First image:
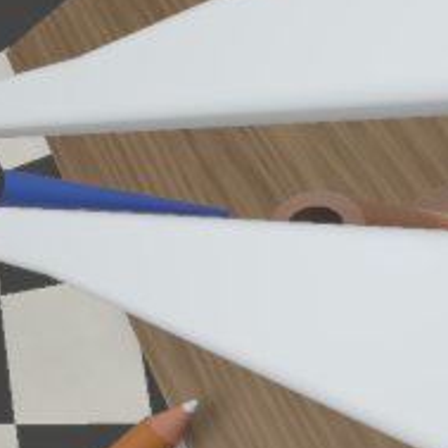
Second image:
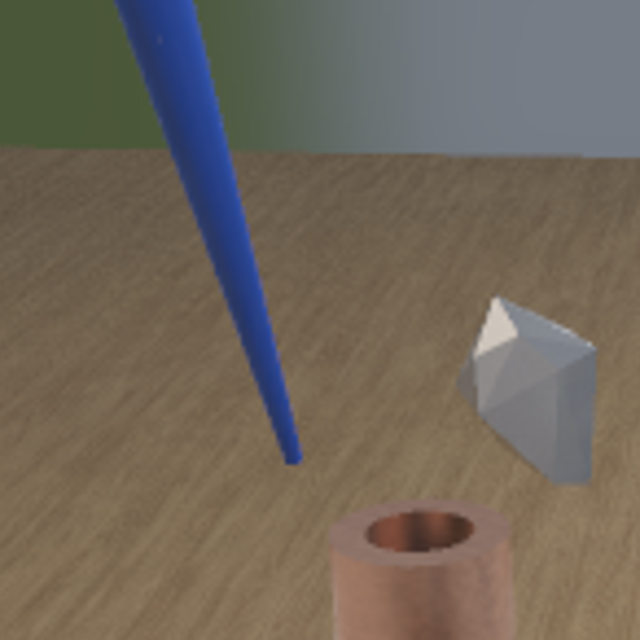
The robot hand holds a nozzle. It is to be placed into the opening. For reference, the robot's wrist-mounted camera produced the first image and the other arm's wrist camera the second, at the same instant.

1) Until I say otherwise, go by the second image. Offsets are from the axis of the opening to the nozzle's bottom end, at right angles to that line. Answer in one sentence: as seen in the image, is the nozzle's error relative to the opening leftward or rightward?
Its error is leftward.

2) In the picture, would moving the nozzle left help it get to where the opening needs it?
No

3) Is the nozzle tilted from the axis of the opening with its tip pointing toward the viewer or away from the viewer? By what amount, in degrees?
7° toward

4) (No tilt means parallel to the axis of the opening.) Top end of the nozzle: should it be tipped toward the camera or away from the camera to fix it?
toward

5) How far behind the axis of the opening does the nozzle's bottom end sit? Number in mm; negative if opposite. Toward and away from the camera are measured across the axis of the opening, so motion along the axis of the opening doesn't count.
7
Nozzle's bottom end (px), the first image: x=227, y=213
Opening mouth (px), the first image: x=313, y=229
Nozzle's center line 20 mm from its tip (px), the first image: x=125, y=201
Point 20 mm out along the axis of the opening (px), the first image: x=235, y=216
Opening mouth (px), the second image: x=419, y=531
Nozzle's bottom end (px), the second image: x=294, y=462
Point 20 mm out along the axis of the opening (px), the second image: x=402, y=259
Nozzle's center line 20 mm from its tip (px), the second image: x=213, y=195
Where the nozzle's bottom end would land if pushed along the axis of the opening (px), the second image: x=298, y=502
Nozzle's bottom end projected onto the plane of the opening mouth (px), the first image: x=238, y=215
